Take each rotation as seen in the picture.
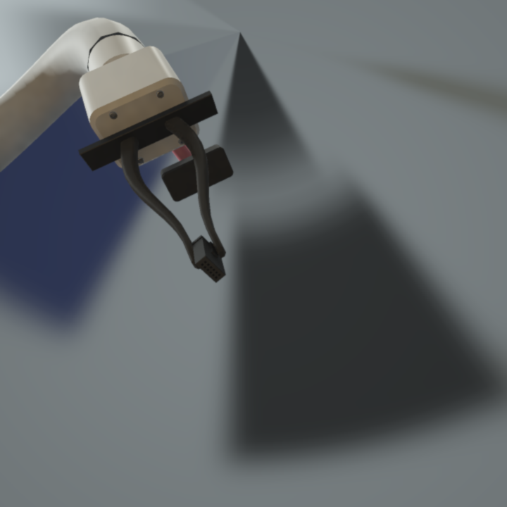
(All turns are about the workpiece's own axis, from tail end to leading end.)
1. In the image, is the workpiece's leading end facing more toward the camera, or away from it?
toward
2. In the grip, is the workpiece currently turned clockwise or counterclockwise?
counterclockwise
